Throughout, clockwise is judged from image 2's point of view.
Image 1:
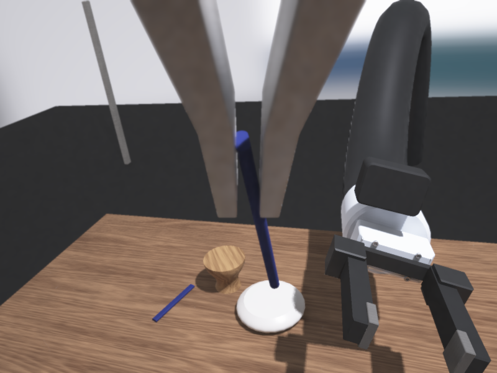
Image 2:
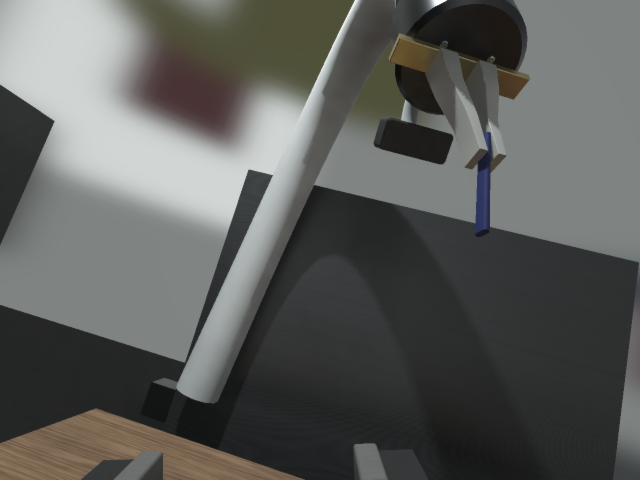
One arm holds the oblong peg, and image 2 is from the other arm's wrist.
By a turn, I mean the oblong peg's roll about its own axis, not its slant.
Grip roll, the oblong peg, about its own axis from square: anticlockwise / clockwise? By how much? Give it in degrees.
9.4° clockwise
